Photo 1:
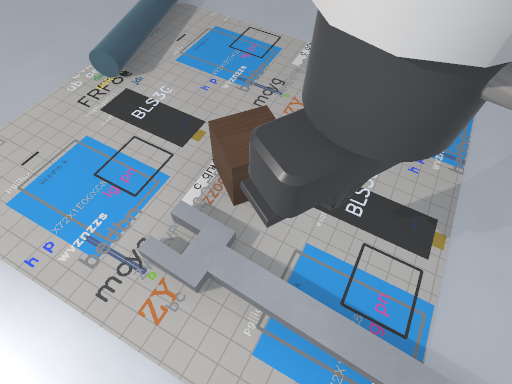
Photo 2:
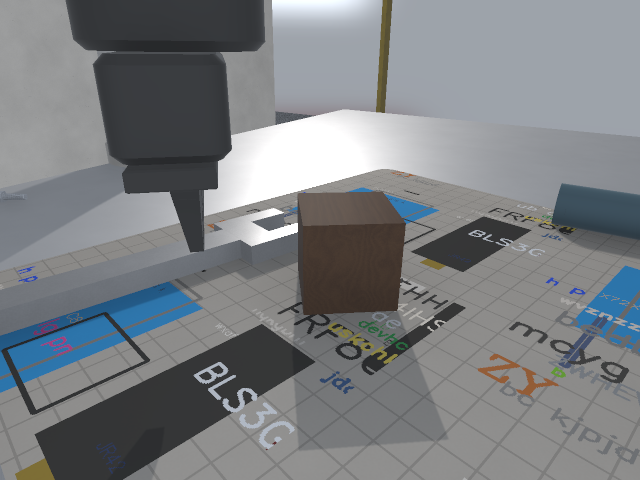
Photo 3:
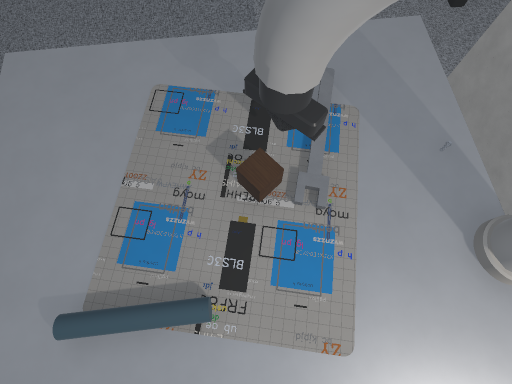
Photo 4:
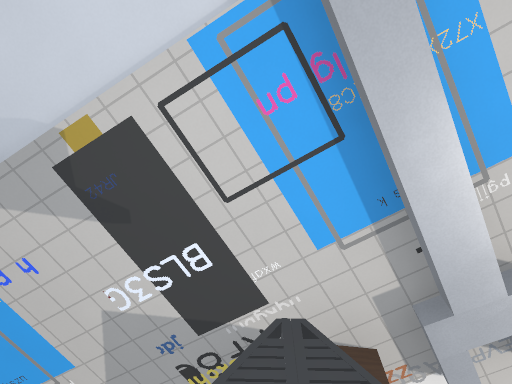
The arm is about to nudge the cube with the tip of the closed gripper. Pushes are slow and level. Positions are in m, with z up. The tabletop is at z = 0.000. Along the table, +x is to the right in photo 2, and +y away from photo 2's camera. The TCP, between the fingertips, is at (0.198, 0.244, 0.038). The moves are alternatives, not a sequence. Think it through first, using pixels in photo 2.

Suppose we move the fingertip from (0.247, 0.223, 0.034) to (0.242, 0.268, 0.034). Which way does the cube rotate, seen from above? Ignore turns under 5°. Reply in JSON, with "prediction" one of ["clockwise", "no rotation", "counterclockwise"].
Center of mass: (345, 249)
Path: (314, 282) to (305, 234)
Looking along the push, its line passes 0.020 m left of the center of mass.
Pushing on the left turns it clockwise.
Answer: {"prediction": "clockwise"}

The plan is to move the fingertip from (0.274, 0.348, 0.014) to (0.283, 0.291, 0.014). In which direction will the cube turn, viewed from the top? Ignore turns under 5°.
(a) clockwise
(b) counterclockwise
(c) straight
Center of mass: (345, 249)
Path: (358, 215) to (384, 253)
Looking along the push, its line passes 0.024 m left of the center of mass.
Pushing on the left turns it clockwise.
Answer: a
